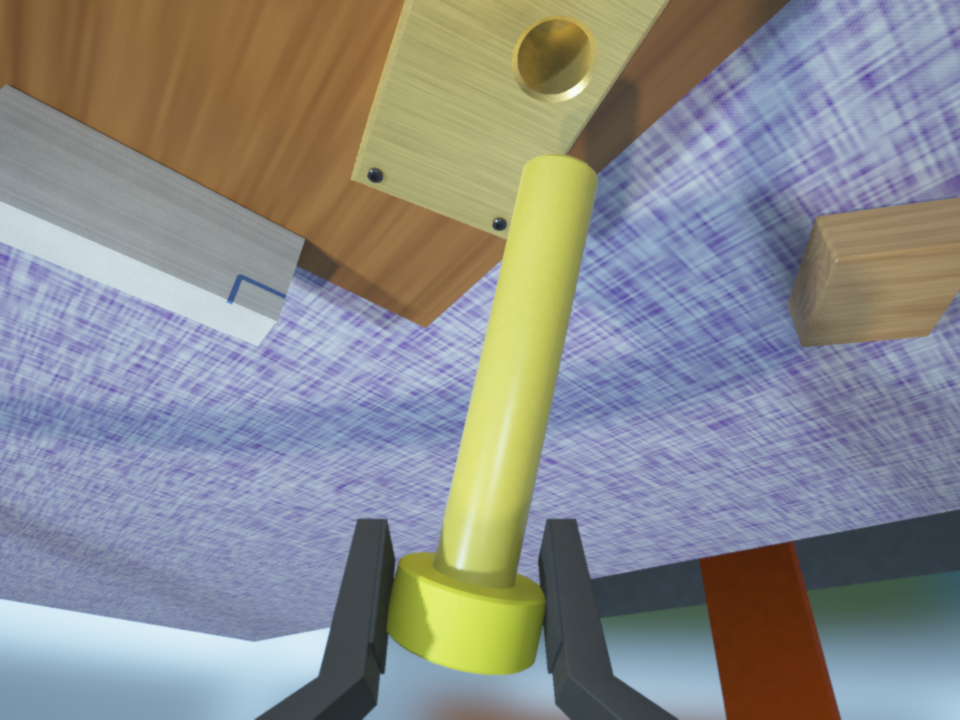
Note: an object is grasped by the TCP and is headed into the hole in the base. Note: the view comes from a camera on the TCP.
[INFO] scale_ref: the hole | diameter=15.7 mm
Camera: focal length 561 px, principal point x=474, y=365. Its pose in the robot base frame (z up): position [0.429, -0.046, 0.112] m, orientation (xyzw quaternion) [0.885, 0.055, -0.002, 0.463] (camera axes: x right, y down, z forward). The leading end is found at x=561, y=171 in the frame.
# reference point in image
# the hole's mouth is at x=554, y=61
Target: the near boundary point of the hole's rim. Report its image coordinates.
x=552, y=22
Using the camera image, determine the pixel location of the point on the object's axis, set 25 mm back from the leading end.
x=533, y=300
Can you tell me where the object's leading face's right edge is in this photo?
x=594, y=175
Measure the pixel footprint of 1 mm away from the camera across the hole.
4.8
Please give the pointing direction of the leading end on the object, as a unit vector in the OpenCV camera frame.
[0.22, -0.97, 0.13]
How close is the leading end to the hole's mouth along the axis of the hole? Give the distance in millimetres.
31 mm
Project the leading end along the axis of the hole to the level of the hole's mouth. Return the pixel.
x=556, y=81
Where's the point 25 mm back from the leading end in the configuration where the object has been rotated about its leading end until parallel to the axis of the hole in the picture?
x=566, y=268
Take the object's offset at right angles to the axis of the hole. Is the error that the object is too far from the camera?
Yes
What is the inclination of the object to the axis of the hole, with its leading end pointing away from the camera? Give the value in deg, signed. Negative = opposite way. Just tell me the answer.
-25
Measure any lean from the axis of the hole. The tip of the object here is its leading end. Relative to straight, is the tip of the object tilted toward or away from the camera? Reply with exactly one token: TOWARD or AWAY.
TOWARD
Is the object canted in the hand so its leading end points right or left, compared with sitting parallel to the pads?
right
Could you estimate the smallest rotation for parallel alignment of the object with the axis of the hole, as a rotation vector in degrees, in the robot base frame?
[-28, 8, 0]
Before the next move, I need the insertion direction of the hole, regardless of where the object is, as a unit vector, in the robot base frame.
[0.00, 0.00, -1.00]
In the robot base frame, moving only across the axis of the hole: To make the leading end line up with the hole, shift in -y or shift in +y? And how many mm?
4 mm +y
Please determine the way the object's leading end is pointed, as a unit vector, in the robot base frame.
[0.13, 0.46, -0.88]
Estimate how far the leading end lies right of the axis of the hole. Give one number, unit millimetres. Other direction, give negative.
0
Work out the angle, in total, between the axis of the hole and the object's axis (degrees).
29
